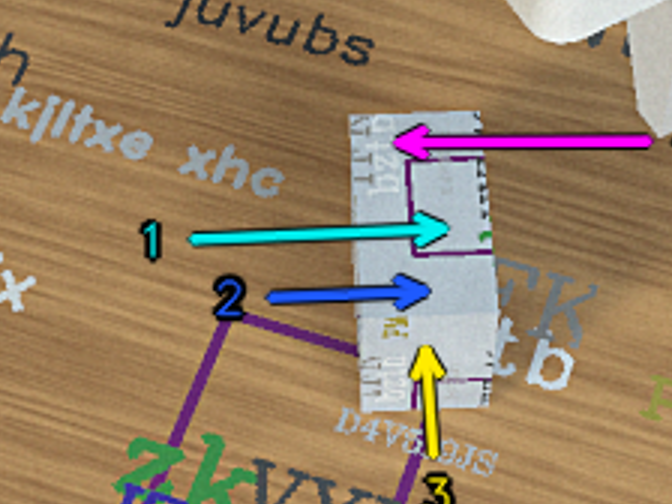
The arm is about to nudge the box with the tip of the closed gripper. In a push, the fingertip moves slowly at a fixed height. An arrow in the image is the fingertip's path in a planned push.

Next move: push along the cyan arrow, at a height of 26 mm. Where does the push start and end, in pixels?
From [194, 239] to [442, 228]

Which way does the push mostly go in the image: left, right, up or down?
right

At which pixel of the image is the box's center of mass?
[420, 262]

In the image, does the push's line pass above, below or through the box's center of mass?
Above it

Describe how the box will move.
It slides, and turns clockwise by about 50° (seen from above).
